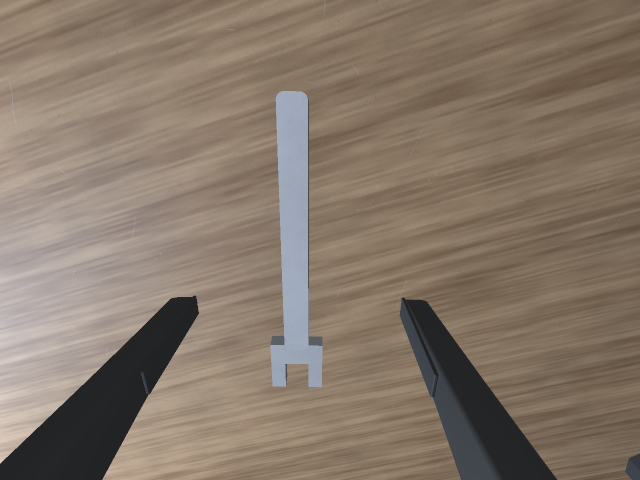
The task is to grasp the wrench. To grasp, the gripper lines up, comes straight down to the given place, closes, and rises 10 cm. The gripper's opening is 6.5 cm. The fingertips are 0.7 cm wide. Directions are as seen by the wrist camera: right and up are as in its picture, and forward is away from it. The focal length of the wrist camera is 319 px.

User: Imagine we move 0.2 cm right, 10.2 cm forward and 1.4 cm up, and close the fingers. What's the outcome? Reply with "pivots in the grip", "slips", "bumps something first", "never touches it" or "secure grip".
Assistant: secure grip

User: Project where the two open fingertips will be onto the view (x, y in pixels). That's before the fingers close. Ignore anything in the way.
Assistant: (261, 249) and (363, 250)

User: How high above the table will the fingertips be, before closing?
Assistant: 0.7 cm
